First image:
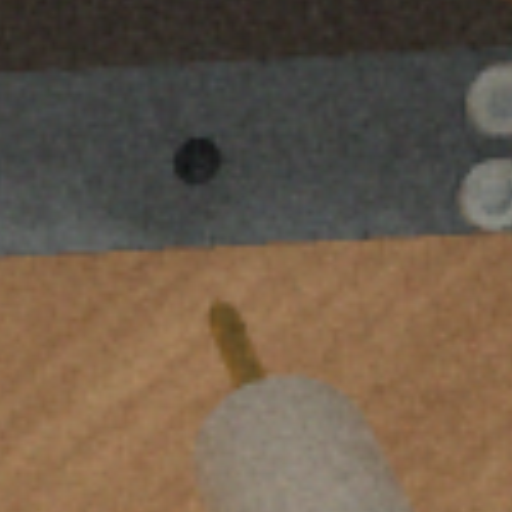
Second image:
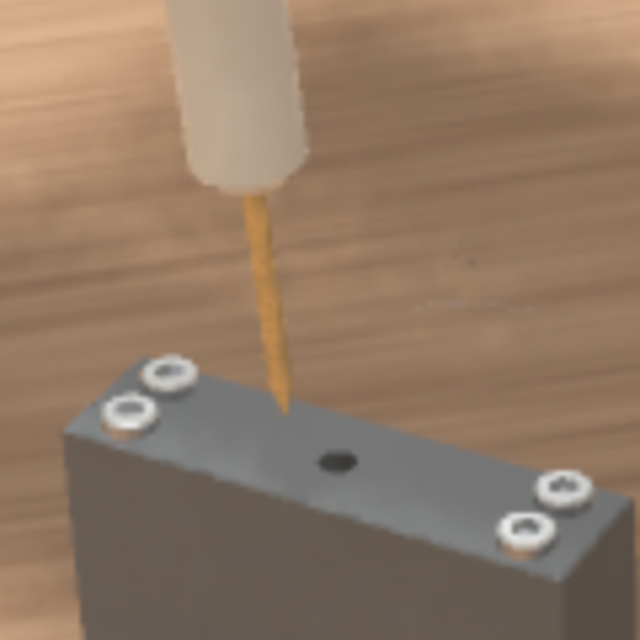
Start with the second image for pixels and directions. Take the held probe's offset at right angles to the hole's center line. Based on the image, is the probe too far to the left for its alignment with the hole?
Yes
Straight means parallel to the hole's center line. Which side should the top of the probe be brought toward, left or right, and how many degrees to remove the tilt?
Right, 4°
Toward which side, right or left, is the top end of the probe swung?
left
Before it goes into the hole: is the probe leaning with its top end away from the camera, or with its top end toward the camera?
away
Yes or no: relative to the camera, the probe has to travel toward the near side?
No
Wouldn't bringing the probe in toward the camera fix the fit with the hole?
No
